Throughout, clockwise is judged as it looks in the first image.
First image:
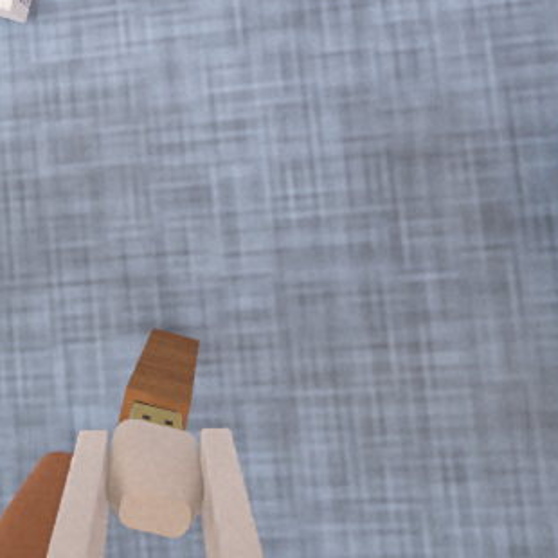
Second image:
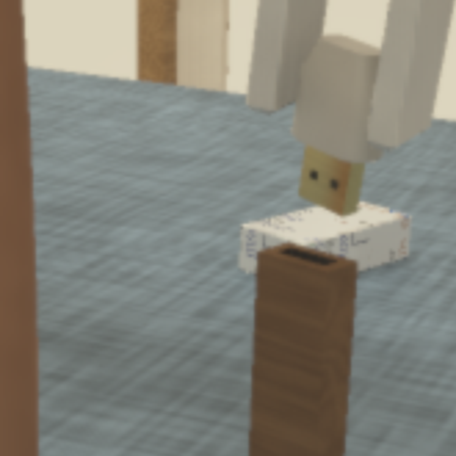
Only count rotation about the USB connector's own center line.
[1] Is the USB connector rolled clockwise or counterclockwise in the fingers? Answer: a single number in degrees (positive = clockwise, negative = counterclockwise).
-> 14.9
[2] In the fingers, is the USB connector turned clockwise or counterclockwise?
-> Clockwise
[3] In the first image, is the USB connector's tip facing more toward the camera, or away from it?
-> Away
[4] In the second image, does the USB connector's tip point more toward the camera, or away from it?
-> Away
